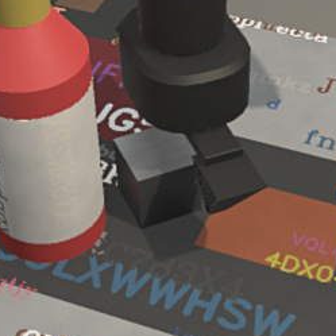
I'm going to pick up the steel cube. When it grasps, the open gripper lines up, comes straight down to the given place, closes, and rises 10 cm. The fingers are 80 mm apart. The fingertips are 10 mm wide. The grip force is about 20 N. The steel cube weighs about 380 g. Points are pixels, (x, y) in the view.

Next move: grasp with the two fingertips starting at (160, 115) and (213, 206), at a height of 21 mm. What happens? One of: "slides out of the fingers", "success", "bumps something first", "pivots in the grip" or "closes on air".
success
